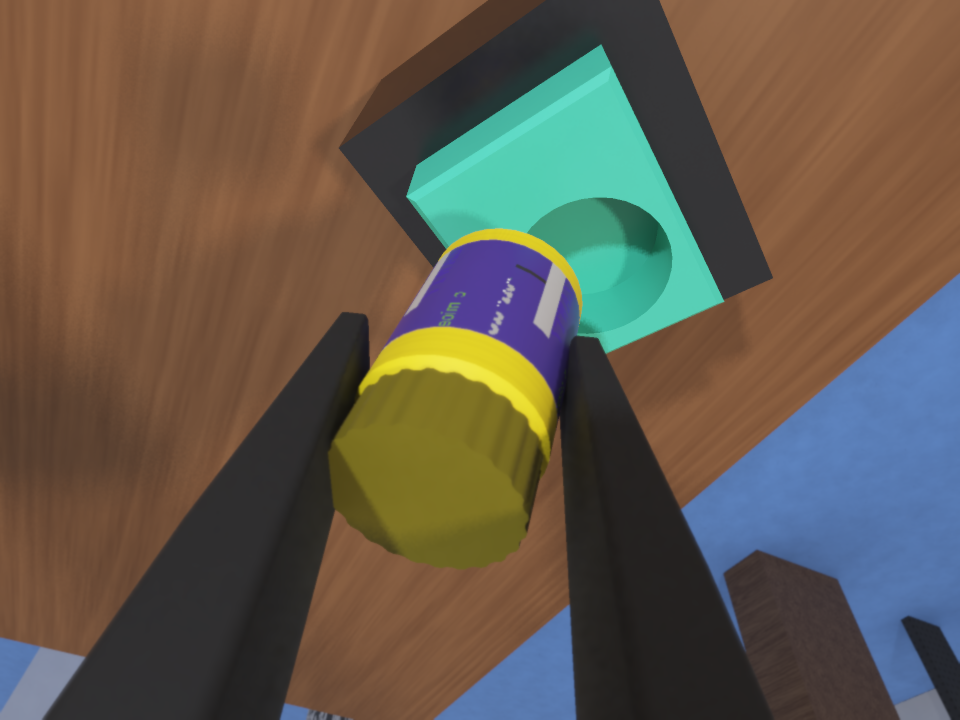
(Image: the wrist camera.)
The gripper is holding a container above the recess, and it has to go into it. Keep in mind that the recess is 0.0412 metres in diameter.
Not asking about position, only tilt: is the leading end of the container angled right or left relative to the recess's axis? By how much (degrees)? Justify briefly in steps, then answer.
Leading end at [507, 294]
50 mm back along its center line: [439, 459]
If it were straight, that would be at [503, 470]
The difference has a component of 61.4 px left
At about 6.28 px/mm, that's 61.4 / 6.28 = 9.8 mm
Its rear end leans asin(9.8 / 50) = 11° that way, so its leading end points right
So: Right, 11°

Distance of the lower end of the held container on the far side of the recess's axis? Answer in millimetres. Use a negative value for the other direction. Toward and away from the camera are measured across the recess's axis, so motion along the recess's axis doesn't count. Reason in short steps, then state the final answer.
Leading end at [507, 294], recess at [591, 271]
Gap along the axis ≈ 26.6 mm
Pushed straight in, it lands at [508, 237]
Its miss has a component of 42.6 px to the near side
Scale that way ≈ 3.4 px/mm
Offset = 42.6 / 3.4 = 12.5 mm
So: -12.5

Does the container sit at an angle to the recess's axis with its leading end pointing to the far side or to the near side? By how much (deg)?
Far side, 3°
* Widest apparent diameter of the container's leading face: 133 px
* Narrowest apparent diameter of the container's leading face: 111 px
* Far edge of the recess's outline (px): [594, 333]
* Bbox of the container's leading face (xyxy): [443, 233, 573, 348]
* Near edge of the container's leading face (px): [499, 233]
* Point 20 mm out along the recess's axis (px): [599, 314]
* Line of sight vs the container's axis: 34°
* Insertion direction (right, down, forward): [0.05, -0.63, 0.77]
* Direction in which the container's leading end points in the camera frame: [0.25, -0.60, 0.76]
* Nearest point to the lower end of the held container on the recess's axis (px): [602, 331]
